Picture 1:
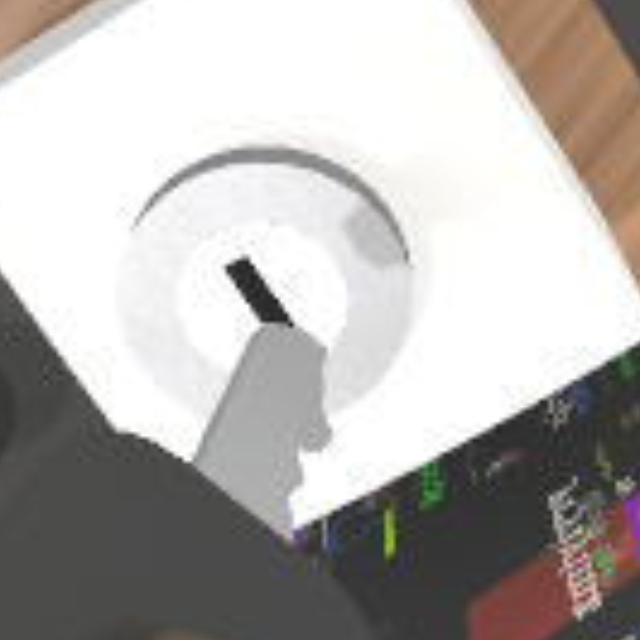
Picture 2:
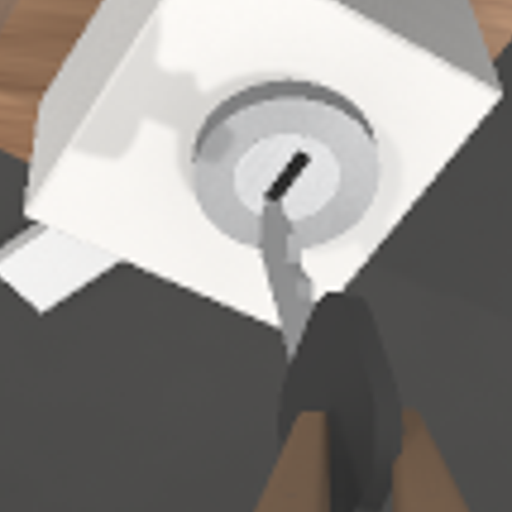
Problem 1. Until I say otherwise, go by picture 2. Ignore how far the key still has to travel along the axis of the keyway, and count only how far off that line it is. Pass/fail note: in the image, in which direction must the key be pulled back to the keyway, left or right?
Right

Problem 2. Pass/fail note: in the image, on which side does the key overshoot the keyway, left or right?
Left

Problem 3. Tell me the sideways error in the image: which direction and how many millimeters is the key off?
Left, 3 mm

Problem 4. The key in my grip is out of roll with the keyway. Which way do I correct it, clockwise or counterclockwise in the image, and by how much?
Clockwise, by 17°.

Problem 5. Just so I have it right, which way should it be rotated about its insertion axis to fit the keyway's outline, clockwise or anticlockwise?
Clockwise

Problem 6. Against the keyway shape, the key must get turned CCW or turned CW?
CW

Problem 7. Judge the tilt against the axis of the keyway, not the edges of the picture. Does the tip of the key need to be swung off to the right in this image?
Yes.

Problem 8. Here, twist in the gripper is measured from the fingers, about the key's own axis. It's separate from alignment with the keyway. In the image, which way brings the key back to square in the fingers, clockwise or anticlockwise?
anticlockwise

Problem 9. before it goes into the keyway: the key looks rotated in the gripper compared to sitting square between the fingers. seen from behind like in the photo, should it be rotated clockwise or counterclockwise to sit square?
counterclockwise

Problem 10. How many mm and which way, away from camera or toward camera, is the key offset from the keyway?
4 mm toward the camera.

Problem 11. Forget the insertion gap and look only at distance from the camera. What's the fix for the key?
Move it away from the camera.

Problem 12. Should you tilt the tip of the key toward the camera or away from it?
away
